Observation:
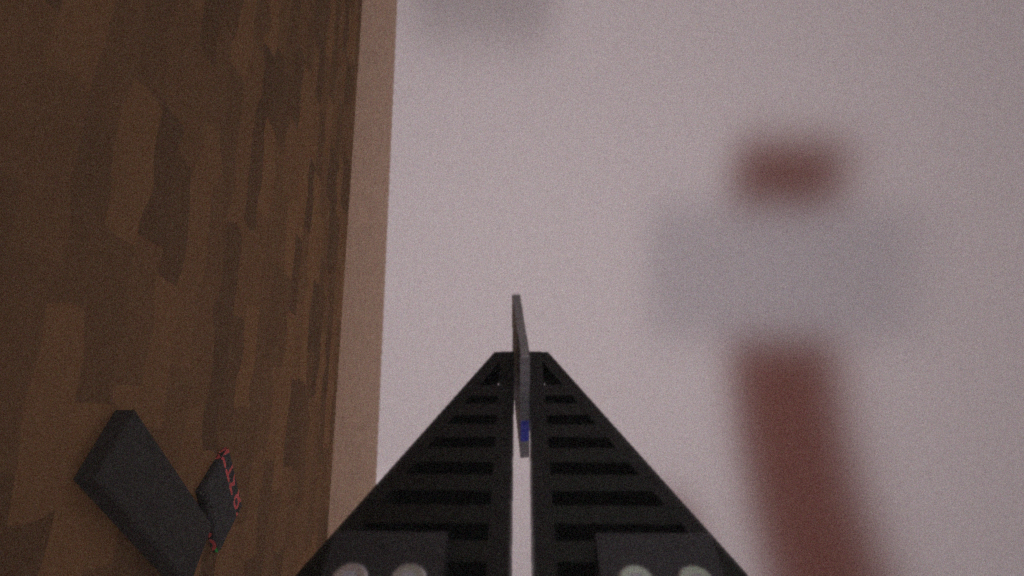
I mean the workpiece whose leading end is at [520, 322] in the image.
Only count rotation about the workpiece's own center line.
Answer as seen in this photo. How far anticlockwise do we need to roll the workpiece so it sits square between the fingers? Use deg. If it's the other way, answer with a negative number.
-5
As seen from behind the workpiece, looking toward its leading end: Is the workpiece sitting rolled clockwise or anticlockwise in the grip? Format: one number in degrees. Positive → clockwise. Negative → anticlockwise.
5
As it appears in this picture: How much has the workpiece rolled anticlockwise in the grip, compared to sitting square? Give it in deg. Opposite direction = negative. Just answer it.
5
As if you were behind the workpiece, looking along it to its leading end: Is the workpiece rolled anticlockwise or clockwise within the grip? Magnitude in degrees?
5° clockwise
